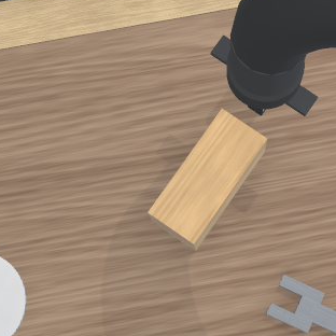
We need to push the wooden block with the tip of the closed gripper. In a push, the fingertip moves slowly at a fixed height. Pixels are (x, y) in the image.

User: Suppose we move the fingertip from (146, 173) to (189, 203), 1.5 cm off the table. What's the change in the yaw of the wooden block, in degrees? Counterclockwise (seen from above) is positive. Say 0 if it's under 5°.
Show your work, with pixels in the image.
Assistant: In the image, it goes mostly right.
The center of mass is at (208, 181).
The push's line passes below the center of mass.
Pushing right, below the center of mass, turns it counterclockwise.
Answer: 25
